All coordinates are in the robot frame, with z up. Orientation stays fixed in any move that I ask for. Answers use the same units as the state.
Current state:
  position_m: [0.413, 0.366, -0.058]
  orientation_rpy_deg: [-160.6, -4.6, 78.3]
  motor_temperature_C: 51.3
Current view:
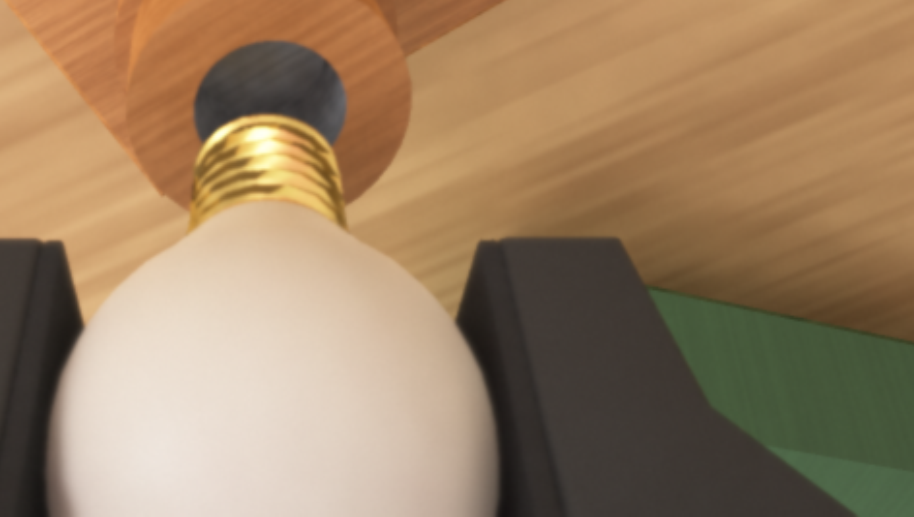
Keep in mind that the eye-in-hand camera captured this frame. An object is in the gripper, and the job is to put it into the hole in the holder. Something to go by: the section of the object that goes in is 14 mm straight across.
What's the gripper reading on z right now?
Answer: -0.058 m
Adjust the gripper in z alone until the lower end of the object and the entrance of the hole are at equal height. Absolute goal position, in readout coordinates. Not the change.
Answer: [0.413, 0.366, -0.063]
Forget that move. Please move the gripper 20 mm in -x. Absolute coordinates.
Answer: [0.393, 0.366, -0.058]
